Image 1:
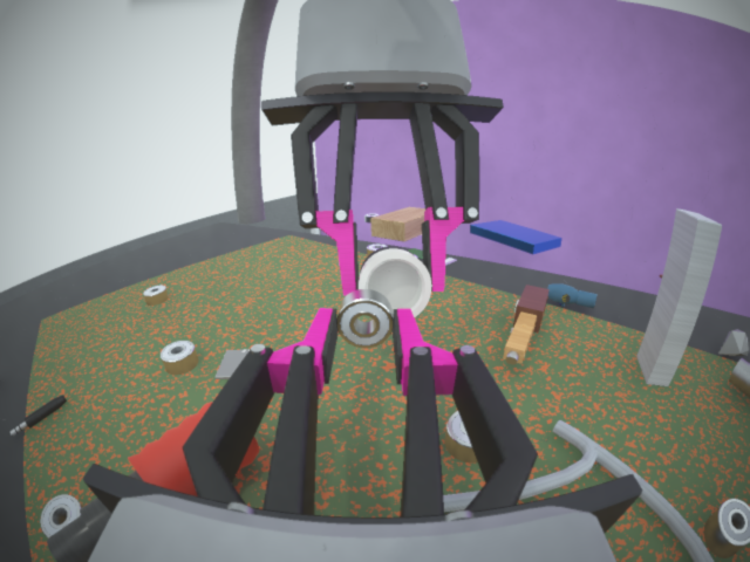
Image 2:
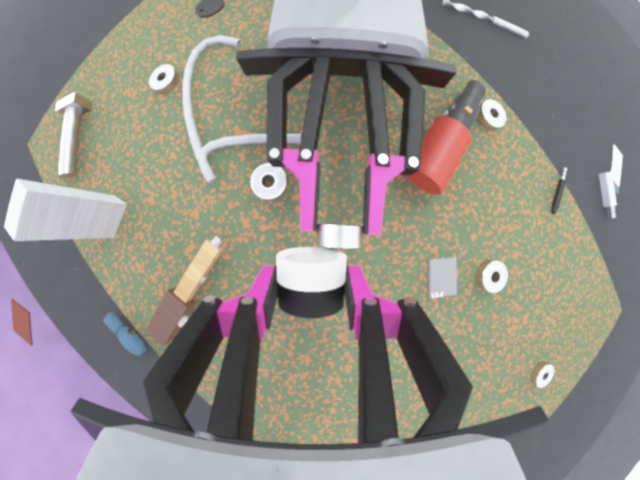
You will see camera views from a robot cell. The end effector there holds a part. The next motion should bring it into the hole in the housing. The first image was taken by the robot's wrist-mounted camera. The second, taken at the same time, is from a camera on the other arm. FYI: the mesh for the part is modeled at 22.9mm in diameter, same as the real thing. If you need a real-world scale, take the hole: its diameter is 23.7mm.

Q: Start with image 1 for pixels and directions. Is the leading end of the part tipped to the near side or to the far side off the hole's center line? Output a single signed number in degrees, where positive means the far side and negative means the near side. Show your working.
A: Leading end at (365, 313)
10 mm back along its center line: (364, 324)
If it were straight, that would be at (365, 320)
The difference has a component of 4.0 px to the far side
At about 2.35 px/mm, that's 4.0 / 2.35 = 1.7 mm
Its rear end leans asin(1.7 / 10) = 10° that way, so its leading end points to the near side
Final answer: -10
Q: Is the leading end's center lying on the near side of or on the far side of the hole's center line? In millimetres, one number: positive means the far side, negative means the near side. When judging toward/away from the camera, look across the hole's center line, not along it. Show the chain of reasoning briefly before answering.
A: Image 1: leading end at (365, 313), hole at (395, 288)
Image 2: leading end at (339, 246), hole at (311, 255)
Let g be the gap along the axis, d the offset away from image 1's camera, and s the offset to the right in image 1
s ≈ -14.4 mm
In image 1 it looks 5.4 mm out along the axis: 0.25 g + 0.95 d + 0.2 s = 5.4
In image 2 it looks 4.6 mm out along the axis: 0.96 g + 0.26 d - 0.03 s = 4.6
Solving: g = 2.1 mm, d = 8.2 mm
Final answer: 8.2
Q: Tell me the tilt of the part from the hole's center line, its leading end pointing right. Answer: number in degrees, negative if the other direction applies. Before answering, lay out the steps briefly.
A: Leading end at (365, 313)
10 mm back along its center line: (364, 324)
If it were straight, that would be at (365, 320)
The difference has a component of 1.4 px left
At about 2.49 px/mm, that's 1.4 / 2.49 = 0.6 mm
Its rear end leans asin(0.6 / 10) = 3° that way, so its leading end points right
Final answer: 3
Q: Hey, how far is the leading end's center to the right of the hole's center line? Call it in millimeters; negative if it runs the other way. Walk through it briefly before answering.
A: Leading end at (365, 313), hole at (395, 288)
Gap along the axis ≈ 2.2 mm
Pushed straight in, it lands at (365, 311)
Its miss has a component of 33.3 px left
Scale that way ≈ 2.32 px/mm
Offset = 33.3 / 2.32 = 14.4 mm
Final answer: -14.4
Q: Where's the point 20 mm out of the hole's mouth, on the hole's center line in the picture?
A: (400, 300)
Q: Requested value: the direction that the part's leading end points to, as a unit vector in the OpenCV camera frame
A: [0.00, -0.38, 0.93]
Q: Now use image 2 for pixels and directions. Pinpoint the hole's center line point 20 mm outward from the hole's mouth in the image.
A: (312, 211)
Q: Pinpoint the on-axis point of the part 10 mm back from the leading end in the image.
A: (340, 225)
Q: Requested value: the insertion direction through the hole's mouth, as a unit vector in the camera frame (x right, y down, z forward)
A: [-0.02, 0.98, 0.21]
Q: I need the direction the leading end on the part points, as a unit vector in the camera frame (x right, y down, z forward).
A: [-0.06, 1.00, 0.04]
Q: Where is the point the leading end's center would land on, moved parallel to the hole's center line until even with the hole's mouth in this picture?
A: (339, 250)
